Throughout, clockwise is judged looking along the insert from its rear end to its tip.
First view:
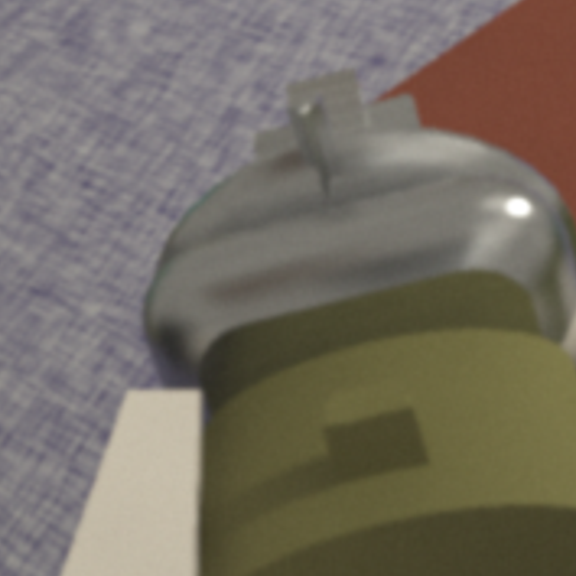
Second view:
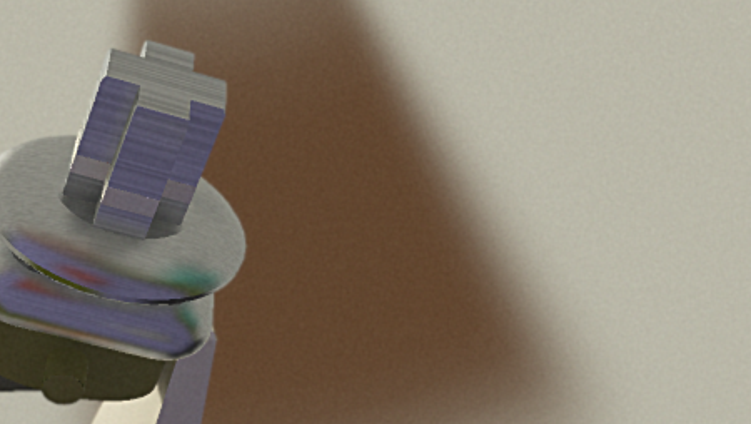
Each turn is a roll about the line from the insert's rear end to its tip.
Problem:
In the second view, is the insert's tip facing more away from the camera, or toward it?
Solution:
Toward

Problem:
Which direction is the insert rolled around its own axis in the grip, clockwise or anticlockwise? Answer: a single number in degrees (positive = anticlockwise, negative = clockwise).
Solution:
+16
